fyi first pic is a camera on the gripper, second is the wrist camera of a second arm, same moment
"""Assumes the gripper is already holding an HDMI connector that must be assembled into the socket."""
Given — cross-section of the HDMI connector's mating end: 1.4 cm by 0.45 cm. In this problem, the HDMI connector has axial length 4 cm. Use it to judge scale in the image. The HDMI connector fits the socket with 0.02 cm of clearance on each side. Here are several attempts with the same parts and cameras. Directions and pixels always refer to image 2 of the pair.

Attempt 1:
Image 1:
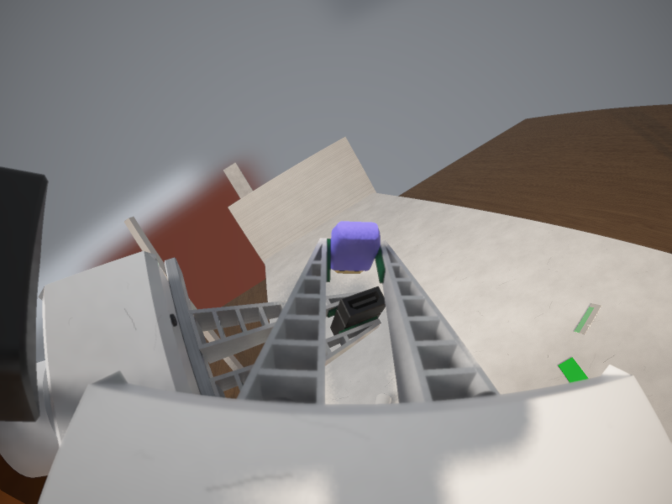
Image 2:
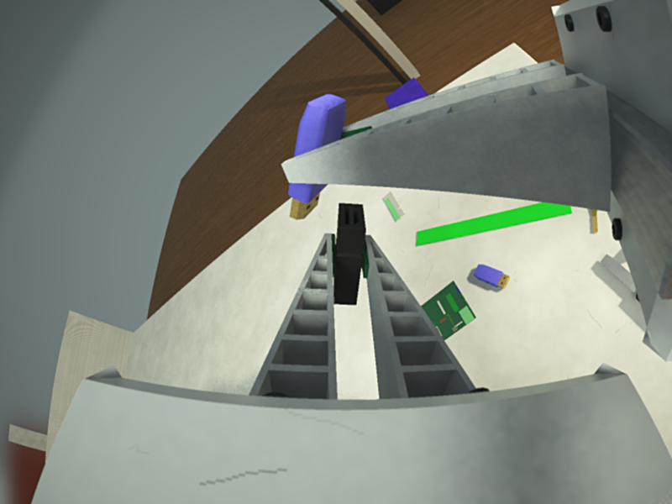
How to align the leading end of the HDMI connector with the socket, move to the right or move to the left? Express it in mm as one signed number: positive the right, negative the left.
+16.2
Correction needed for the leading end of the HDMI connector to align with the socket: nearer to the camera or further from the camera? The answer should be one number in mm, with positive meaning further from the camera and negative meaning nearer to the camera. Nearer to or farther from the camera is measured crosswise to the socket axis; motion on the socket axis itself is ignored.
+0.2
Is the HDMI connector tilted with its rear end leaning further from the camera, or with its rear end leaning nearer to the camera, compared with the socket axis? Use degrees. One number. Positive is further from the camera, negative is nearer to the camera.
-10.4
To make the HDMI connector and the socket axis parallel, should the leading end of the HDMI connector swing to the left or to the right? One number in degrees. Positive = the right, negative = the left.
+8.7
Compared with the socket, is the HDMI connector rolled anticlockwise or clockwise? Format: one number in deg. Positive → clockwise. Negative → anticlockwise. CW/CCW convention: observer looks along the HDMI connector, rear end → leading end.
+23.7
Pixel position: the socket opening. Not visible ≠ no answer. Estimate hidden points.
(351, 214)
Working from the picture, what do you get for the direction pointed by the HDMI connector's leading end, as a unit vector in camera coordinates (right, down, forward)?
[-0.21, 0.69, 0.69]

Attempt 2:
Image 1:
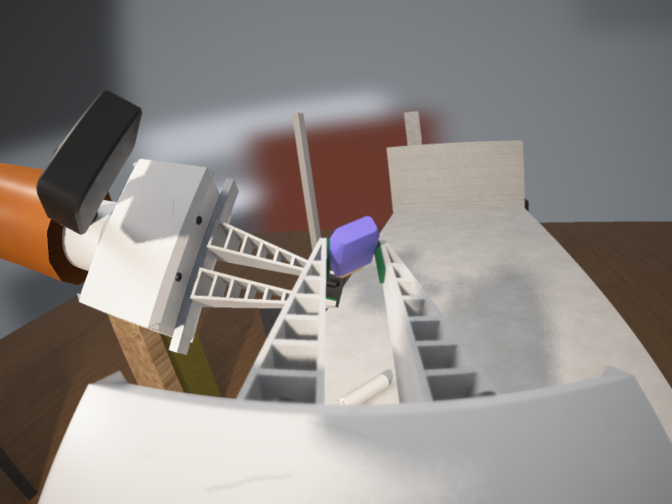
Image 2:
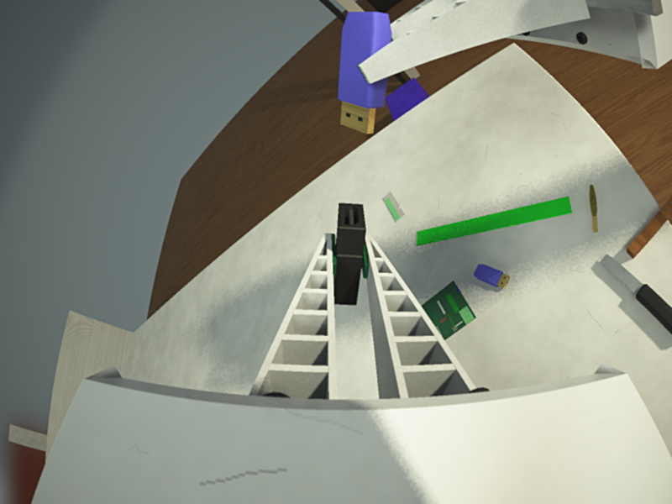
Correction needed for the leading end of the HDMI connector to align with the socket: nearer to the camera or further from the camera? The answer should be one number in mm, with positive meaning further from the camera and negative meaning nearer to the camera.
-10.6
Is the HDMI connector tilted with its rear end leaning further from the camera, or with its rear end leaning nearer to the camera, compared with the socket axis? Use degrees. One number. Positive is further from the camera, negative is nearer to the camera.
-1.8
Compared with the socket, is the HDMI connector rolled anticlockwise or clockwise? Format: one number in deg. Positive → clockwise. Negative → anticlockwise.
-38.4
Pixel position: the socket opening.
(351, 214)
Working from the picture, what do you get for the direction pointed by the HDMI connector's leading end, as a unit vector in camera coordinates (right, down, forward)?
[-0.06, 0.81, 0.59]

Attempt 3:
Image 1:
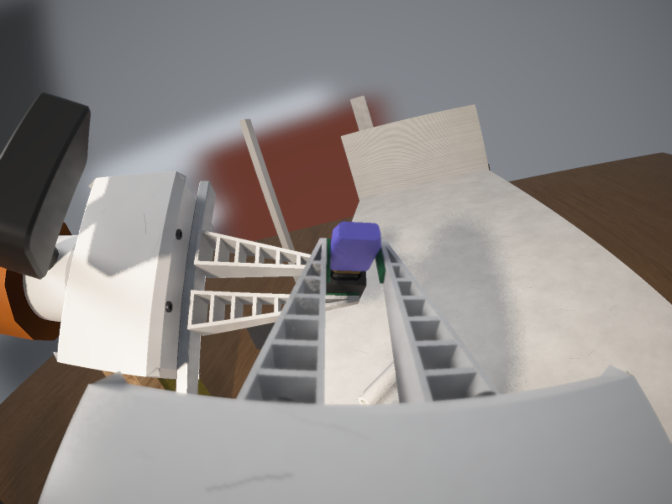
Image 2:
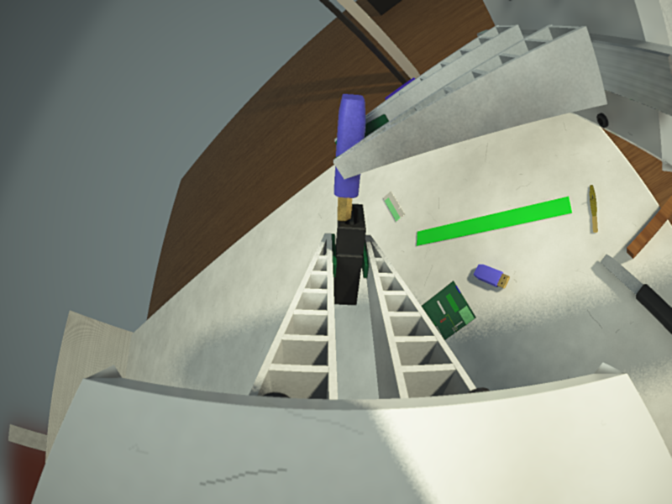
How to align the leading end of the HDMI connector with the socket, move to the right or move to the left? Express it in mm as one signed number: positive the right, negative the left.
+2.8
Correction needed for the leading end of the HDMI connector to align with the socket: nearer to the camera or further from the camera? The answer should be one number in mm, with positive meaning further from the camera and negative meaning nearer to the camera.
-0.5
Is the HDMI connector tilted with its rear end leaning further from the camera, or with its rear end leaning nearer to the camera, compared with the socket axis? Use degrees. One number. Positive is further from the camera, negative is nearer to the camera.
+1.1
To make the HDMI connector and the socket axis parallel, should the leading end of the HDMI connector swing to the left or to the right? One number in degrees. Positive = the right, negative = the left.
+0.2
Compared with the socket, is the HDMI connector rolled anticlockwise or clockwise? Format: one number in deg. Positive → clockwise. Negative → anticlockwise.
0.0
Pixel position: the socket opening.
(351, 214)
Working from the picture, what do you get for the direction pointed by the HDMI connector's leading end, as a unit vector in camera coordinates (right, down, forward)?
[-0.06, 0.84, 0.55]

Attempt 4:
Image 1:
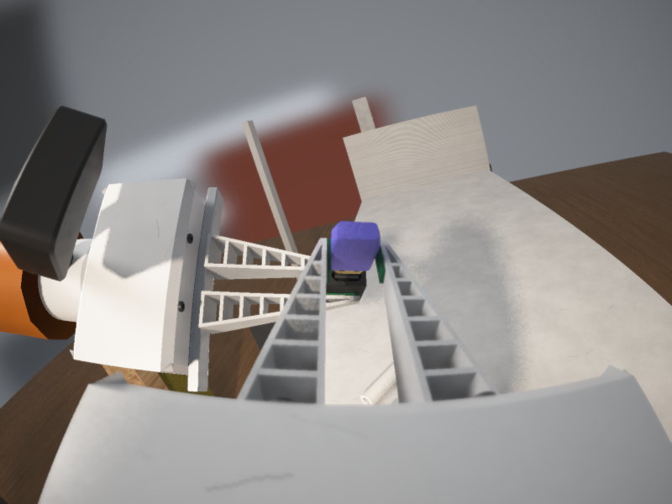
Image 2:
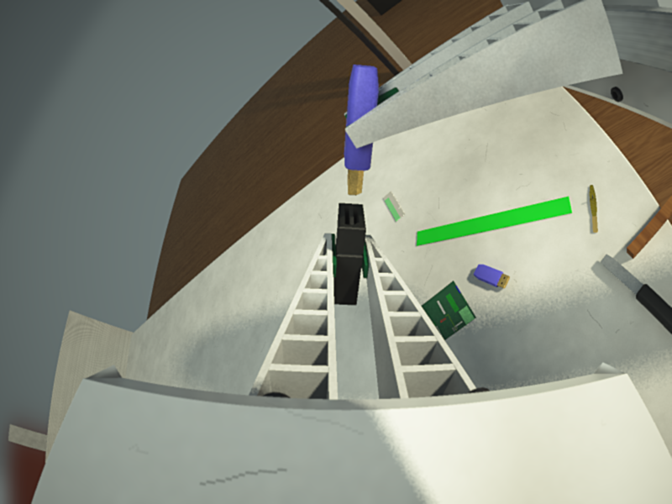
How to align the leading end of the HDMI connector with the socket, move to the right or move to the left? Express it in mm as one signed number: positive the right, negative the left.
0.0
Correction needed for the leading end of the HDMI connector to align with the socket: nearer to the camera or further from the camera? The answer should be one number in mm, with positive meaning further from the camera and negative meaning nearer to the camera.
0.0
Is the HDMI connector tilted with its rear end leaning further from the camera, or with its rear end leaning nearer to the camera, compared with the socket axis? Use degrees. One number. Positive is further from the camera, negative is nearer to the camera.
0.0
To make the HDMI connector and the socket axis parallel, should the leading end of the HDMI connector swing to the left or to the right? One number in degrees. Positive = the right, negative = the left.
0.0
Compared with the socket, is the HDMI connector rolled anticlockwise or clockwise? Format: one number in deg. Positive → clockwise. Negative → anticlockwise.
0.0
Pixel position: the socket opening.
(351, 214)
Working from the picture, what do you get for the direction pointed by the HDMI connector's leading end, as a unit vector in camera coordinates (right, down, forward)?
[-0.06, 0.82, 0.56]

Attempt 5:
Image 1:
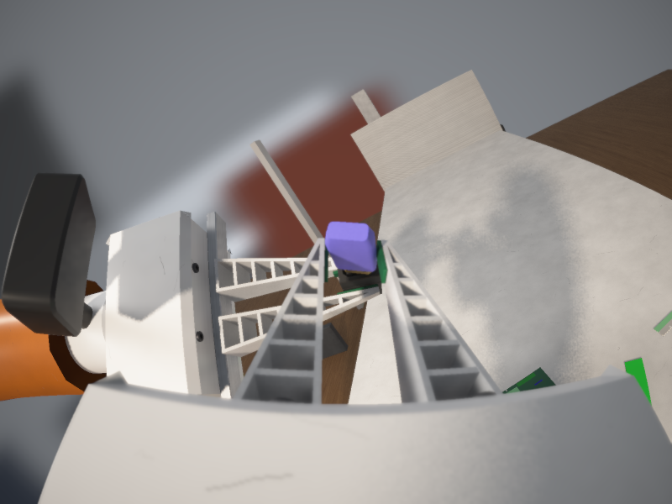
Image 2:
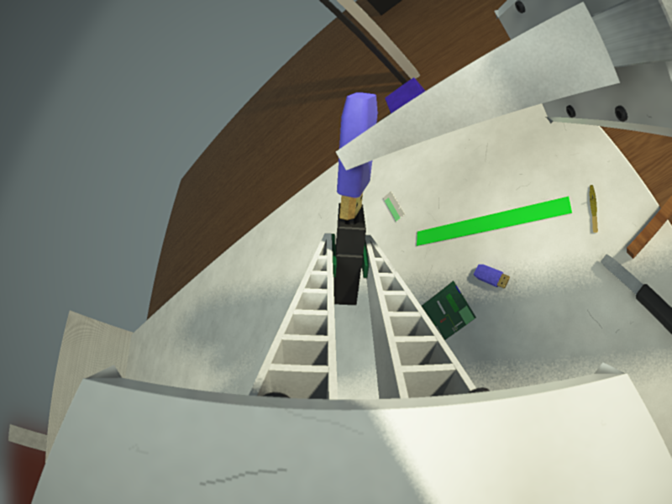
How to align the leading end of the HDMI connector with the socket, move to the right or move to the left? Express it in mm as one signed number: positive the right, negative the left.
0.0
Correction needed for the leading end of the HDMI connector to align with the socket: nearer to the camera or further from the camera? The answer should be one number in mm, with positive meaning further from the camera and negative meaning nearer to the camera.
0.0
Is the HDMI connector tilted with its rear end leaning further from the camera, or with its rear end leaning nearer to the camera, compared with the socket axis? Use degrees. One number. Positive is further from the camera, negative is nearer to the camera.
0.0
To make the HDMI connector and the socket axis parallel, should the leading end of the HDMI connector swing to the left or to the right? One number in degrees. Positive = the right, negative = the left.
0.0
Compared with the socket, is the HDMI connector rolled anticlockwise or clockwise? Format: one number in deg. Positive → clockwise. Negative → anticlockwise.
+17.4
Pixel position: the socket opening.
(351, 214)
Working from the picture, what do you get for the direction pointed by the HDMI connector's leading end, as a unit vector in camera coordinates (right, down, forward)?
[-0.06, 0.82, 0.56]

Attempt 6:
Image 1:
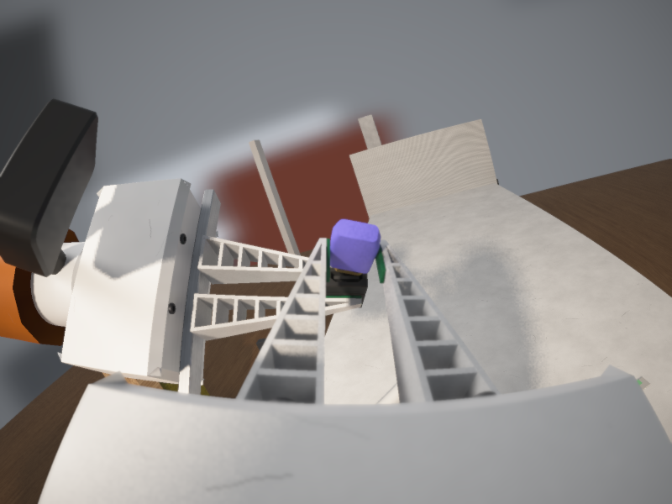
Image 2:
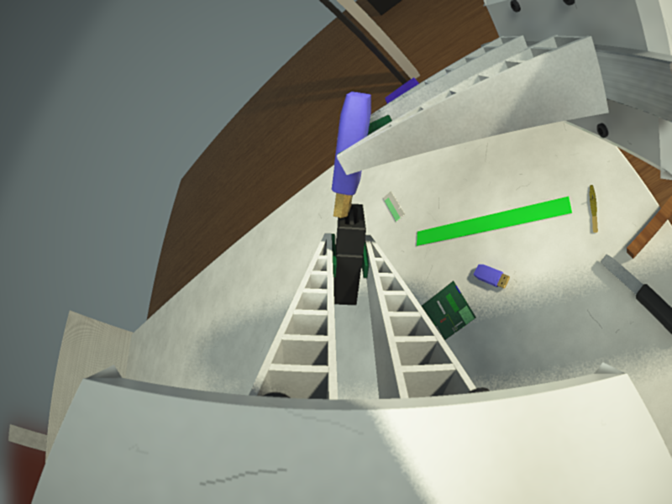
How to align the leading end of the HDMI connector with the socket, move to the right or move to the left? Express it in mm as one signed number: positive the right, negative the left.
+3.2
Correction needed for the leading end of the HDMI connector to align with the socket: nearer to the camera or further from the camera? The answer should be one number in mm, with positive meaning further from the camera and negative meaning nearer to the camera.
-0.6
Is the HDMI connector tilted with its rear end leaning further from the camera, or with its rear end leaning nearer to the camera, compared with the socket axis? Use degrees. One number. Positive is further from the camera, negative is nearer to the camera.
+2.0
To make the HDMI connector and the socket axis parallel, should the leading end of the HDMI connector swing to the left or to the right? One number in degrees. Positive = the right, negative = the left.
+3.2
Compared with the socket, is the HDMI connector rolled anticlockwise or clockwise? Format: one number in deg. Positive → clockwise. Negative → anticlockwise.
+9.7
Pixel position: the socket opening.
(351, 214)
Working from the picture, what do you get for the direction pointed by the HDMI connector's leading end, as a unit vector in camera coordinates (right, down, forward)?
[-0.12, 0.84, 0.53]
